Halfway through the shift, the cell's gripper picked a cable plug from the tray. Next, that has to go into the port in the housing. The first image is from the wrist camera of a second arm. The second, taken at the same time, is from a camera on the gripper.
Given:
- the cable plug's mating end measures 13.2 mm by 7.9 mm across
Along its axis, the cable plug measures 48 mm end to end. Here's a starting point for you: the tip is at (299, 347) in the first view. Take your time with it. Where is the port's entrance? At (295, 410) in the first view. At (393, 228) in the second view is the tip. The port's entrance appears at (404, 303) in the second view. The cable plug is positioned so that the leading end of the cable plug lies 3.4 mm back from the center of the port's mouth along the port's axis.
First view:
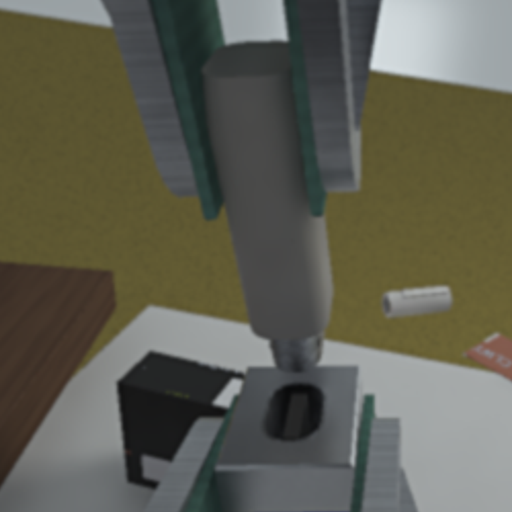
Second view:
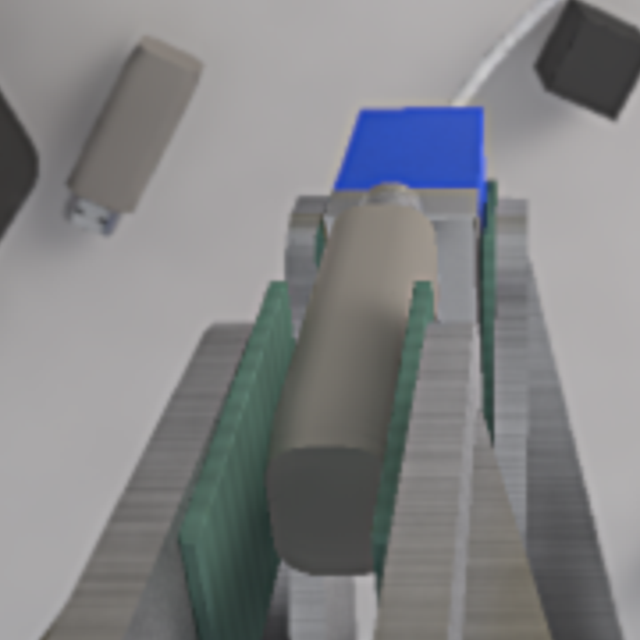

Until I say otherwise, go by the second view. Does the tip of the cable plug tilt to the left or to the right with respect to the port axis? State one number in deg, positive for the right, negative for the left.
0

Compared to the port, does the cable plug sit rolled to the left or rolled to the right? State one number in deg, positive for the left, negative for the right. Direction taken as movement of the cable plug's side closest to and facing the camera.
0

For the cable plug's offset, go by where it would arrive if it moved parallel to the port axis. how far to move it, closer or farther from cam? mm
farther, 12 mm

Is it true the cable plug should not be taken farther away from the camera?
No

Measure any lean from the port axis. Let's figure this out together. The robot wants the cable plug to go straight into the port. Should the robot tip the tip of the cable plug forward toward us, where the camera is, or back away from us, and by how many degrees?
Back away from us, 6 degrees.

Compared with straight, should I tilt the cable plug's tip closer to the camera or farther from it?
Farther from the camera.
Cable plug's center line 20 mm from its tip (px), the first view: (283, 245)
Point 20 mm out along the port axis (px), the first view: (282, 298)
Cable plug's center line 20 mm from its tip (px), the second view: (372, 324)
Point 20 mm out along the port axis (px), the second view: (390, 389)
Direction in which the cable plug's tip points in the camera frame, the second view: [0.00, -0.46, 0.89]
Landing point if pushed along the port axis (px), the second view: (396, 216)
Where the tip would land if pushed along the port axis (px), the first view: (301, 364)

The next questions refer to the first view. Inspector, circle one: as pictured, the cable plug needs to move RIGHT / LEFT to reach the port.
Left

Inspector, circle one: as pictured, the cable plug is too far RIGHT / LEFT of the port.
Right
